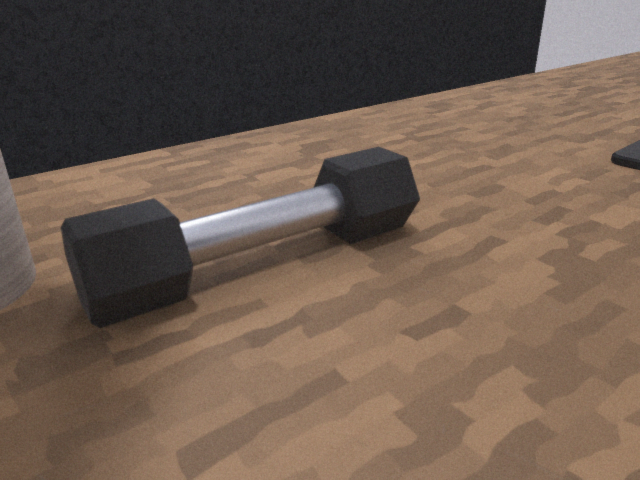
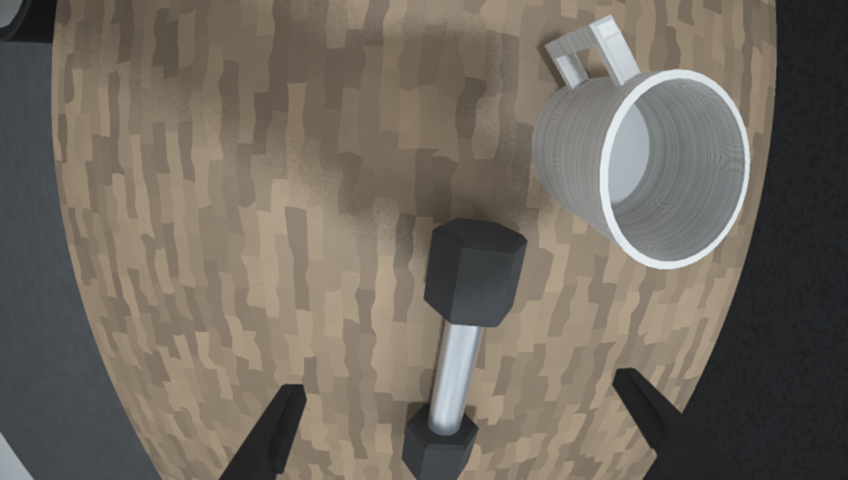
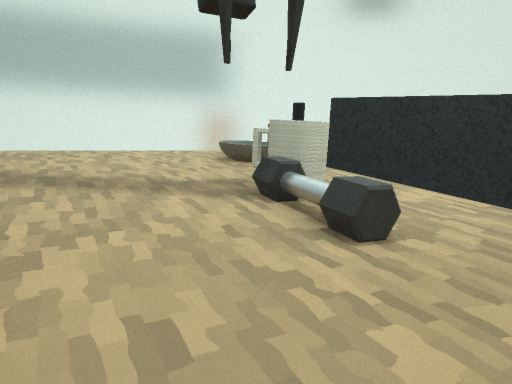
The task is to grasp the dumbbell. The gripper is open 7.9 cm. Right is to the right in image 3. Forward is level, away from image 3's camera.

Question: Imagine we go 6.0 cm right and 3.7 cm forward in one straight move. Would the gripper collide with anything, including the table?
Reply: No
